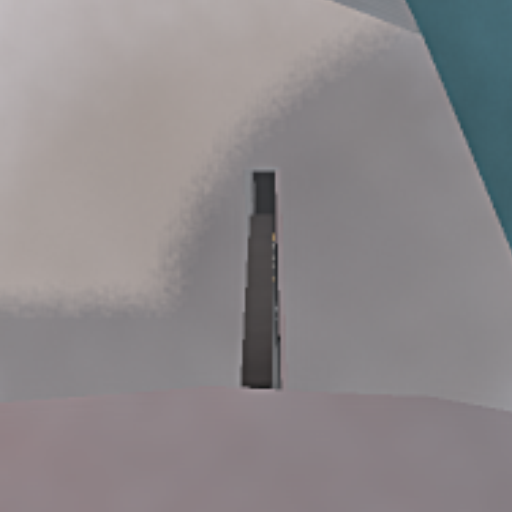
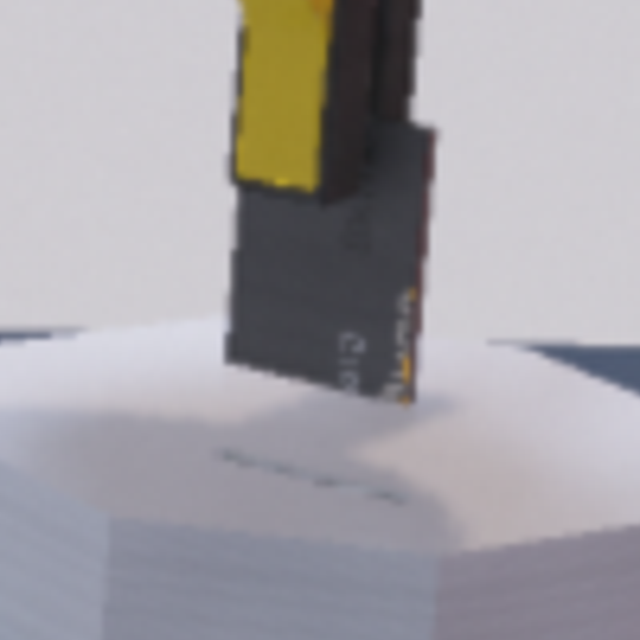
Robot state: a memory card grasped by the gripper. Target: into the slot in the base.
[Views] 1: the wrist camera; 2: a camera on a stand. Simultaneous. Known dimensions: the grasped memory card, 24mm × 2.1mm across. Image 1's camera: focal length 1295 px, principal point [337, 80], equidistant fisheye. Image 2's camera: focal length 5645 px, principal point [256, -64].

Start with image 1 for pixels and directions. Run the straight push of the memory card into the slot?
Yes. It's lined up and straight, so push it straight in.
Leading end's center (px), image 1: [265, 335]
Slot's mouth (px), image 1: [266, 288]
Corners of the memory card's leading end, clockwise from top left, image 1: [249, 214], [273, 214], [280, 446], [258, 447]
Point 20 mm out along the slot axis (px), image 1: [264, 382]
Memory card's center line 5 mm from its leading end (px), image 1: [265, 360]
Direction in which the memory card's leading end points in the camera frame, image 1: [-0.04, -0.26, 0.97]
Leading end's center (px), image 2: [318, 383]
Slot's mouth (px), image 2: [310, 475]
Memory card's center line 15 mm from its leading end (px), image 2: [328, 255]
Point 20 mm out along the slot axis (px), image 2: [324, 304]
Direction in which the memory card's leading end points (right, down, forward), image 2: [-0.08, 0.98, 0.20]
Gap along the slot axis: 10.8 mm
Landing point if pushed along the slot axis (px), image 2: [310, 475]
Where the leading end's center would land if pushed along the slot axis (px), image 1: [266, 288]
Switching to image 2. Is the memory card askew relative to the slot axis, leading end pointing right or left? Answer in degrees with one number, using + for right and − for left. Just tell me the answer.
0
